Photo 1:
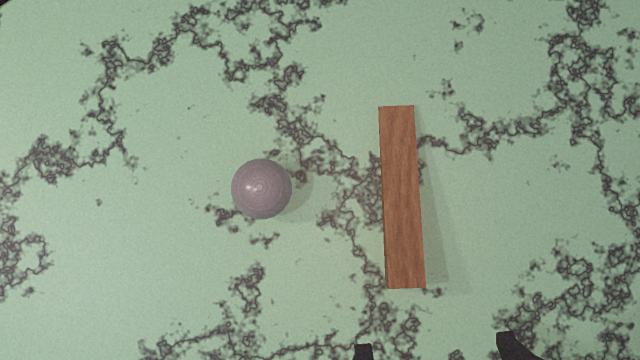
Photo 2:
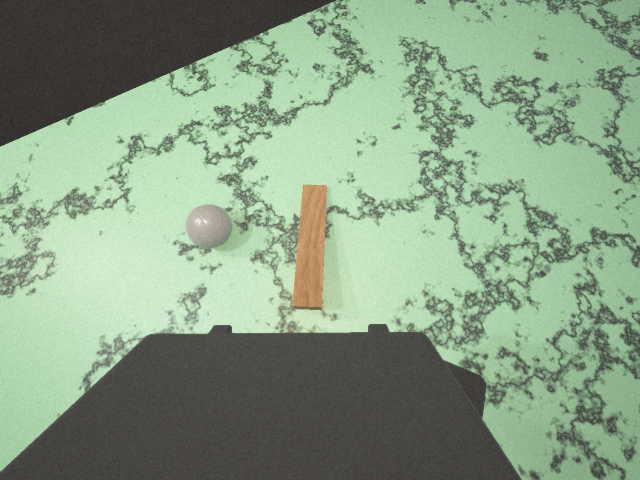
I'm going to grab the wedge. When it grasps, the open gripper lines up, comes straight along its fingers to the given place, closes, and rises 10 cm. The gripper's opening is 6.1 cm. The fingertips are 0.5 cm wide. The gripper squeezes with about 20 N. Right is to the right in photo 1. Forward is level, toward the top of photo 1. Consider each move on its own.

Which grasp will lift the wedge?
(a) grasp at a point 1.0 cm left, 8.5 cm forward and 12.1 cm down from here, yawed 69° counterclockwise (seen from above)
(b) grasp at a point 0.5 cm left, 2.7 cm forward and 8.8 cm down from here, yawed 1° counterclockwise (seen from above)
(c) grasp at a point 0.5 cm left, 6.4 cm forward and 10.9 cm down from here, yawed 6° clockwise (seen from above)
(c)

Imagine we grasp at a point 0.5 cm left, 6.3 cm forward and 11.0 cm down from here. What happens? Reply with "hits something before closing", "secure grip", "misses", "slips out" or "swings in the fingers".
secure grip

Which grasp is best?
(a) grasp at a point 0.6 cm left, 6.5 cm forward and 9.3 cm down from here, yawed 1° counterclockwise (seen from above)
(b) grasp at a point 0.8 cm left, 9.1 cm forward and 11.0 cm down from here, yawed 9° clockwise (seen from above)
(b)

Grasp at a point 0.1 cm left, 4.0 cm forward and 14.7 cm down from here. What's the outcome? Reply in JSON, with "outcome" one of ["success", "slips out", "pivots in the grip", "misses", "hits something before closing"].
{"outcome": "hits something before closing"}

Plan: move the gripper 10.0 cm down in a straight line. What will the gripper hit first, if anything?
Nothing

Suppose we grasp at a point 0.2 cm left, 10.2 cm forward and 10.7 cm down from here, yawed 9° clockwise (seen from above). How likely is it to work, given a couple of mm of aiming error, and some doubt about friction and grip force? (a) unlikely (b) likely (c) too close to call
c

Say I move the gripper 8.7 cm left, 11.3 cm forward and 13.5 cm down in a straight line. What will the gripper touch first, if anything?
The ball

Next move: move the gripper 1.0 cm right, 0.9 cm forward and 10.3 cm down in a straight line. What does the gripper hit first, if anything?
Nothing
